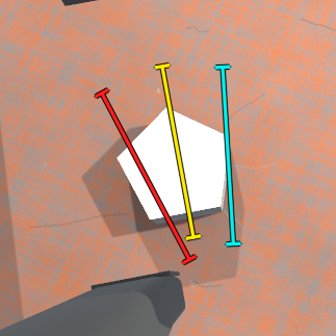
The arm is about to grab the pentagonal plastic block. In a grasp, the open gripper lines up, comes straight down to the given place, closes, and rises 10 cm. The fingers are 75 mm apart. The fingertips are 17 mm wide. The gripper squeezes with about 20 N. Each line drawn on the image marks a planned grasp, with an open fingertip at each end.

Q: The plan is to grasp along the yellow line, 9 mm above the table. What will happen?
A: It's held firmly, and lifts cleanly.
